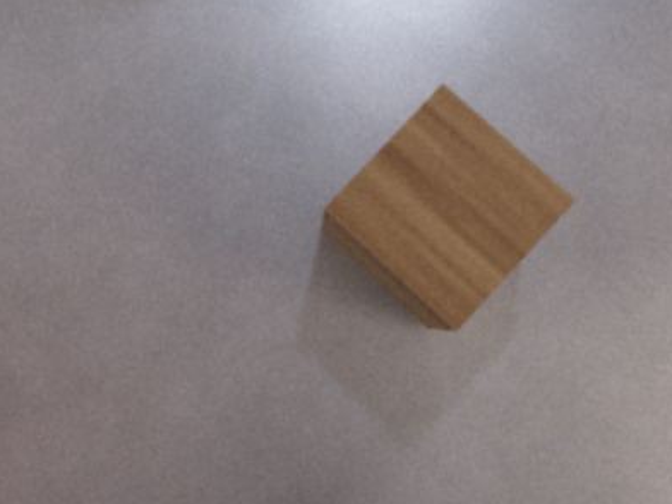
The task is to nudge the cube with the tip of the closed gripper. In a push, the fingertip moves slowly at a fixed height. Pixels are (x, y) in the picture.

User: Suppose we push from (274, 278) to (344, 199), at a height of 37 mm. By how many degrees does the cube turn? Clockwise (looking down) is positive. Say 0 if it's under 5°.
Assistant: 21
